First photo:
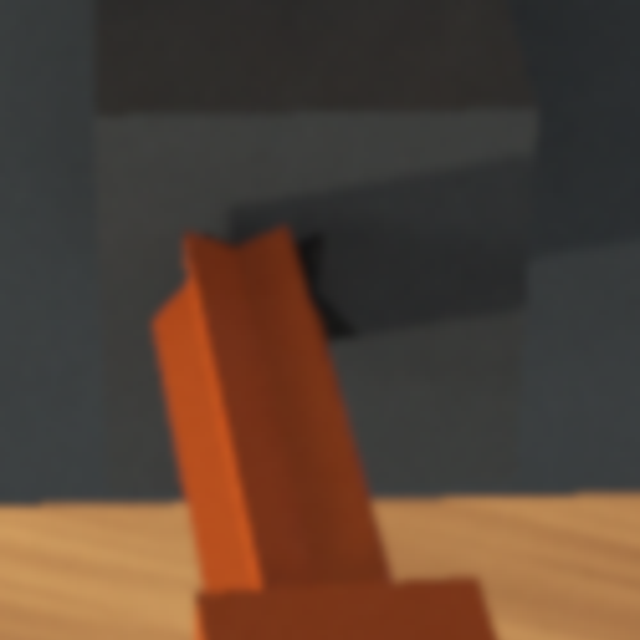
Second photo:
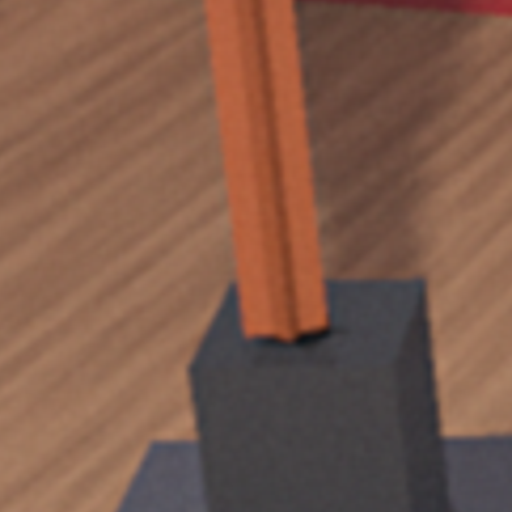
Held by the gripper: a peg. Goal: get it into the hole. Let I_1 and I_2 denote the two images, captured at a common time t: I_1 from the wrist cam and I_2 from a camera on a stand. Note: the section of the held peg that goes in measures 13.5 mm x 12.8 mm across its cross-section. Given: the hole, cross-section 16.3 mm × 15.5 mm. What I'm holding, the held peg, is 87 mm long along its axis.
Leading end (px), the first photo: (235, 292)
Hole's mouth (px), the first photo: (262, 308)
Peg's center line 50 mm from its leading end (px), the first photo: (312, 614)
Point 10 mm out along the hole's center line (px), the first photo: (268, 364)
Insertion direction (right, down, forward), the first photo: [-0.04, -0.61, 0.80]
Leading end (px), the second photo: (284, 326)
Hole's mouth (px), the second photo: (304, 332)
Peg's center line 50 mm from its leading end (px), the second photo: (250, 28)
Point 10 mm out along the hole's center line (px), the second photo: (297, 276)
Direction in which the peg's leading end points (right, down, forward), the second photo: [0.05, 0.91, 0.42]
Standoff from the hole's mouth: 2.3 mm
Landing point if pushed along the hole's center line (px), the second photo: (286, 338)
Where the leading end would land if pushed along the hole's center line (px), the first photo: (234, 280)

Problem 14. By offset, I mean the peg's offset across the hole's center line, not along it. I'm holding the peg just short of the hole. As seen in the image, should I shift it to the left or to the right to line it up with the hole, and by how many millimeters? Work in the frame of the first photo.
To the right, 2.1 mm

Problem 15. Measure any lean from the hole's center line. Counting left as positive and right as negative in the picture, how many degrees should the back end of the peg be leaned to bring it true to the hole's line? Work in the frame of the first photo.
4°

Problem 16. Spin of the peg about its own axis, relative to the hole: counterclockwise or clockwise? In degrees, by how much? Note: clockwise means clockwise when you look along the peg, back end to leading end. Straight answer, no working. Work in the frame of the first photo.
0°

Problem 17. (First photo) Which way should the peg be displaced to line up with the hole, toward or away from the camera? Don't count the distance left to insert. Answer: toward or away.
away

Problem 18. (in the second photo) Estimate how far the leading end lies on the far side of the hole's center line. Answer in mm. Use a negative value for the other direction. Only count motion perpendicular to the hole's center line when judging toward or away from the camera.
-1.7

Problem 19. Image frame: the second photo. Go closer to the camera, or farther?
Farther.
